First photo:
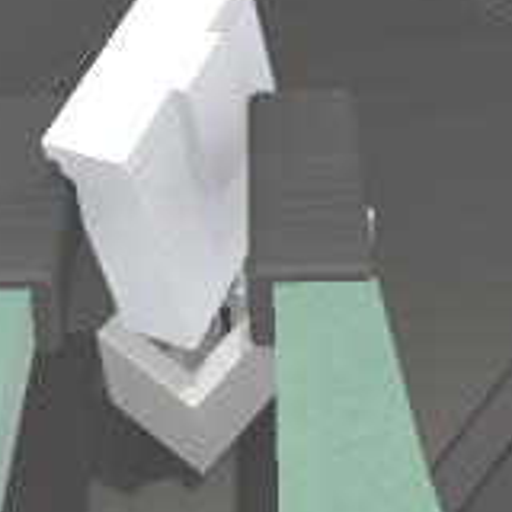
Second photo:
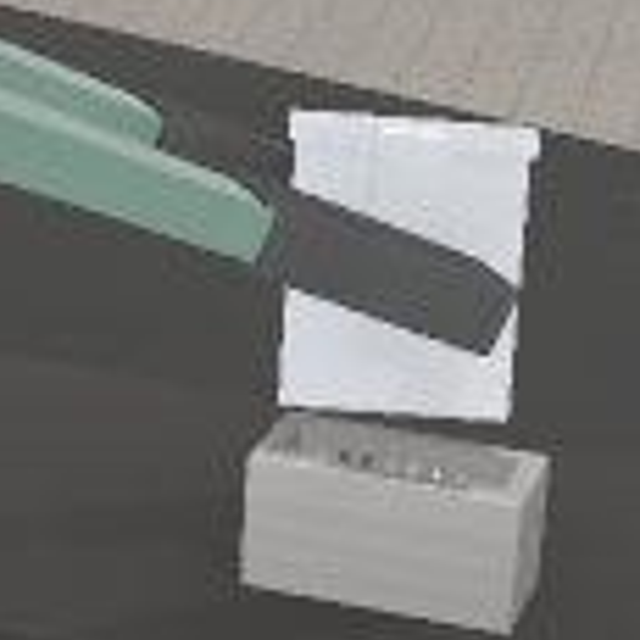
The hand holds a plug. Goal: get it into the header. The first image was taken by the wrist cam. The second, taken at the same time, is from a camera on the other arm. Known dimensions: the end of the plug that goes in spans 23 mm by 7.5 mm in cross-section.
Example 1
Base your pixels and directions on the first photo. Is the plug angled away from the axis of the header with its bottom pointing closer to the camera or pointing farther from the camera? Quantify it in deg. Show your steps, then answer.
If it were straight, the plug would be seen about 33° from end-on
It's seen about 38° from end-on
Its top leans 38 - 33 = 5° farther from the camera, so its bottom points closer to the camera
Final answer: Closer, 5 degrees

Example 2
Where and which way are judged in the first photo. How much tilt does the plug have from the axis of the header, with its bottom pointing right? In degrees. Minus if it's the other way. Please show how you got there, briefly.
Bottom at [214, 245]
20 mm back along its center line: [171, 114]
If it were straight, that would be at [201, 123]
The difference has a component of 28.8 px left
At about 11.1 px/mm, that's 28.8 / 11.1 = 2.6 mm
Its top leans asin(2.6 / 20) = 7° that way, so its bottom points right
Final answer: 7

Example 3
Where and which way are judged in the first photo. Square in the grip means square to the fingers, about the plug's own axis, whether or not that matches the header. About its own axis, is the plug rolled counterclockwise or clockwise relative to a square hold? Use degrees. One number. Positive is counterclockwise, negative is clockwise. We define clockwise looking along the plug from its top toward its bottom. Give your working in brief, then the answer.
Across its bottom, its midline runs from [181, 236] to [247, 255]
Square in the fingers, that would run from [177, 250] to [251, 241]
So it's rolled about 26° clockwise
Final answer: -26

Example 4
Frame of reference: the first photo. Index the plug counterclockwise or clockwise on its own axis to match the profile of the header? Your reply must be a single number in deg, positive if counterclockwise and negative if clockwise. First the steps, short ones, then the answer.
Across its bottom, its midline runs from [181, 236] to [247, 255]
Matched to the header, that would run from [186, 229] to [242, 263]
So it's rolled about 15° counterclockwise
Final answer: -15
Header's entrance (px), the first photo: [238, 268]
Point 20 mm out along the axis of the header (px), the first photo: [228, 150]
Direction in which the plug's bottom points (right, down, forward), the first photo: [0.18, 0.73, 0.66]
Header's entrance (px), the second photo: [400, 454]
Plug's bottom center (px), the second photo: [392, 405]
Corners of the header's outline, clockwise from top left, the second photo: [301, 420], [521, 459], [503, 489], [277, 449]
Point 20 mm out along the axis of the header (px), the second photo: [414, 269]
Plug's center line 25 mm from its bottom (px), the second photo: [411, 162]
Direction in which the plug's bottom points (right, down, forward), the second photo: [-0.08, 0.97, 0.24]
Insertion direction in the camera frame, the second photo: [-0.08, 0.92, 0.38]
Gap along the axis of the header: 4.5 mm
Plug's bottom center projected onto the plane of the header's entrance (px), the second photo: [389, 446]
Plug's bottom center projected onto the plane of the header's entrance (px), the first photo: [216, 270]

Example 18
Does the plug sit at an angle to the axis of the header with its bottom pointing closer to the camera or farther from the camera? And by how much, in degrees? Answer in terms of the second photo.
Closer, 9 degrees
